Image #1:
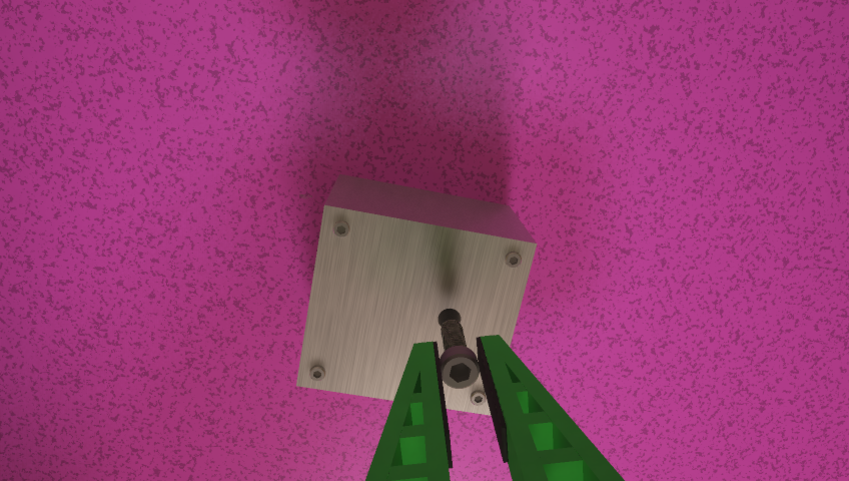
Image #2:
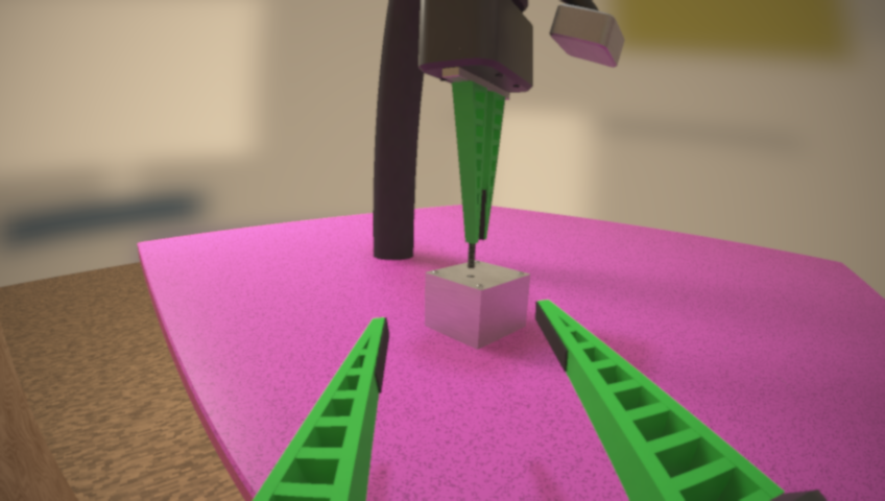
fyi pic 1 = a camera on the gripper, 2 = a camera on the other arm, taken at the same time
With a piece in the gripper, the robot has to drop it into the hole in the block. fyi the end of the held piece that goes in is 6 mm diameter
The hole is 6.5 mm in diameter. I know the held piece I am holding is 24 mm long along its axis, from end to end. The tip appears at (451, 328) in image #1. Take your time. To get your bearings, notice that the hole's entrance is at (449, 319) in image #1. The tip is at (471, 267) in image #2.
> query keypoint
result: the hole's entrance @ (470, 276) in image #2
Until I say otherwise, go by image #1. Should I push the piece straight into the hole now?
Yes. It's lined up and straight, so slide it straight in.
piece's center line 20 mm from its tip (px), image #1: (458, 365)
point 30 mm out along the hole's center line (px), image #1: (459, 372)
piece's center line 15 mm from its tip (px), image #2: (471, 247)
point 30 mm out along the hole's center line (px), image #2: (472, 235)
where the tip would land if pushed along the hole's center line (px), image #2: (470, 276)
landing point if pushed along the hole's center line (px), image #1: (449, 319)
